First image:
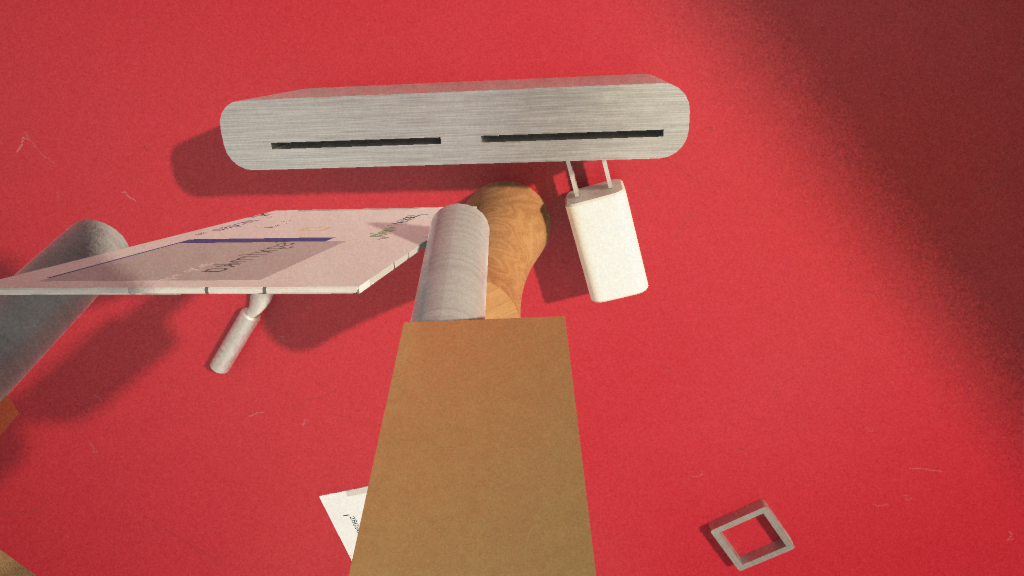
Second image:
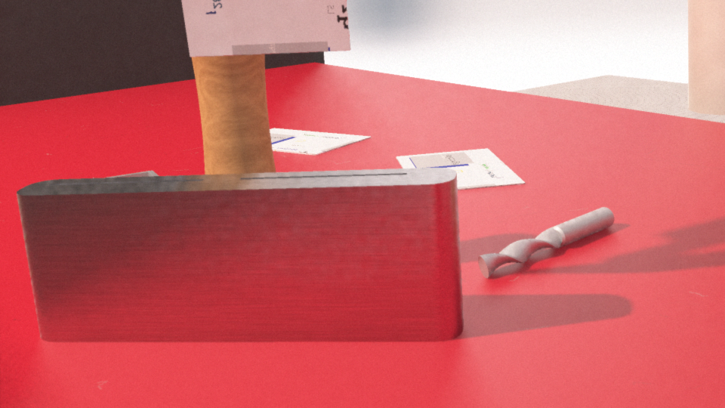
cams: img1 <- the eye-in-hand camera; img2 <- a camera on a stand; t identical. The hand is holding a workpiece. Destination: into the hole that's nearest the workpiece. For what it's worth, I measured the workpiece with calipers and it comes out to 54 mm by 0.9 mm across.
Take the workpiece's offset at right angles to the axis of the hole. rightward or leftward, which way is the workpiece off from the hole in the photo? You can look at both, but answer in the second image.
leftward
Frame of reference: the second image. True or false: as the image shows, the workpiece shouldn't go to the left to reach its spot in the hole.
True
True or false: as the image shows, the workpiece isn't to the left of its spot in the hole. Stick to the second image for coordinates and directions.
False
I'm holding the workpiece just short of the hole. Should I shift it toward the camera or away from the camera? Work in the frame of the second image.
I should shift it toward the camera.
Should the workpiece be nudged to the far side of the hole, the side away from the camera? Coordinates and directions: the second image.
No
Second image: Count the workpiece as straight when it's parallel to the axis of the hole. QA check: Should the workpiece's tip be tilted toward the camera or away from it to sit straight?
The tip should be tilted 8° toward the camera.
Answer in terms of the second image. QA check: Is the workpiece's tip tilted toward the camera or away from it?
The tip is tilted 8° away from the camera.
